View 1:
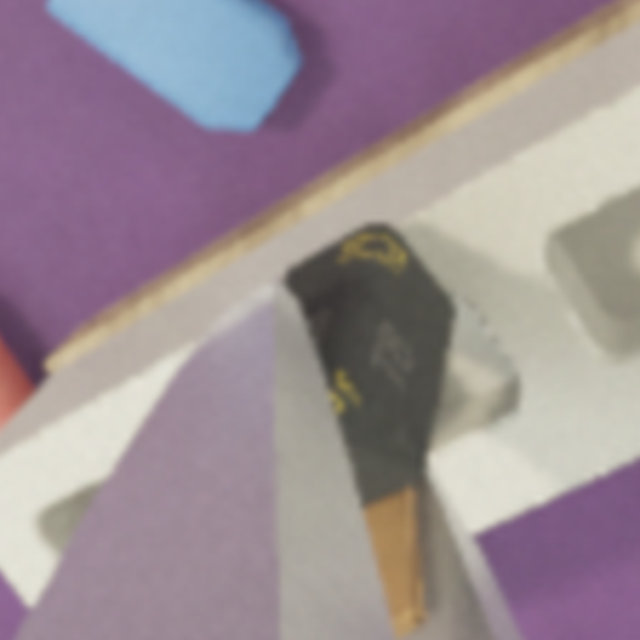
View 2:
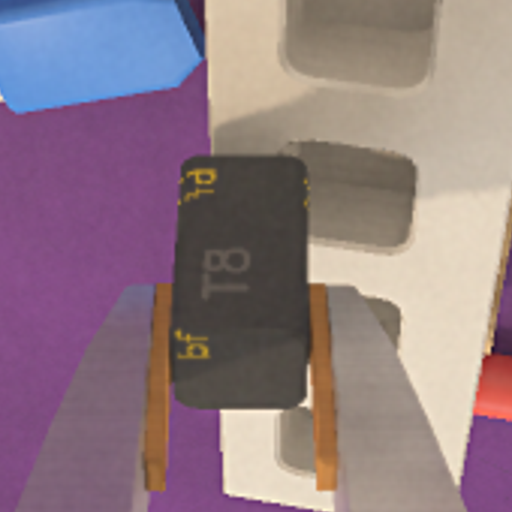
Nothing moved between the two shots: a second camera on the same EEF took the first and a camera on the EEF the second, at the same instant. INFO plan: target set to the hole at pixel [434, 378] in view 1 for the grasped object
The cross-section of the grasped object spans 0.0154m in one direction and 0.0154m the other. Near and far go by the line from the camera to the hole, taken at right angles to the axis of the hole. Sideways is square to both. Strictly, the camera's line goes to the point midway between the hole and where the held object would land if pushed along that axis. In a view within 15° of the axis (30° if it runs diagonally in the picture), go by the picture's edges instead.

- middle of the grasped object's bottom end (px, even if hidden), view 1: x=369, y=294
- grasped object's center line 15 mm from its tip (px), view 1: x=346, y=376
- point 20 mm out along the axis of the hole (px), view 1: x=399, y=464
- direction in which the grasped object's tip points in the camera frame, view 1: [0.20, -0.58, 0.79]
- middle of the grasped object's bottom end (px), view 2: x=245, y=195
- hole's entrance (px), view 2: x=347, y=199
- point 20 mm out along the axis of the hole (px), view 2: x=317, y=318
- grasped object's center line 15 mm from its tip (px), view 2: x=241, y=290
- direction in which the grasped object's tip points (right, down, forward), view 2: [0.03, -0.80, 0.60]
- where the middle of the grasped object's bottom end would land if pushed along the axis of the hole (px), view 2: x=248, y=185
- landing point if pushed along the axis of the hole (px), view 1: x=373, y=288
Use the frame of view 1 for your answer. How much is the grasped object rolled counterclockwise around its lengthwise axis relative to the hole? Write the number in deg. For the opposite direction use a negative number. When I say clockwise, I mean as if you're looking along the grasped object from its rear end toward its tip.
0.2
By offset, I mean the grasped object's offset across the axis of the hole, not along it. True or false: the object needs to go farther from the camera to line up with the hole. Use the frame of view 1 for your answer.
True
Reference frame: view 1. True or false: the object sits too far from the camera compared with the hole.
False
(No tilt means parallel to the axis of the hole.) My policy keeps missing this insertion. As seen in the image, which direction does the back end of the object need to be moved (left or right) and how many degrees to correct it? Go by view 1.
Left, 7.1 degrees
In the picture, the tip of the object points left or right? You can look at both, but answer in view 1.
left
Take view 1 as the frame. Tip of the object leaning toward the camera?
Yes
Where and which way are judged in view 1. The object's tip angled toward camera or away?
toward
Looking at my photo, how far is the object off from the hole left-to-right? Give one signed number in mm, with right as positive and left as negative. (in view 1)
-10.5 mm
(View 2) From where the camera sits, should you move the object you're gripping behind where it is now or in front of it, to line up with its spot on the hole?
In front
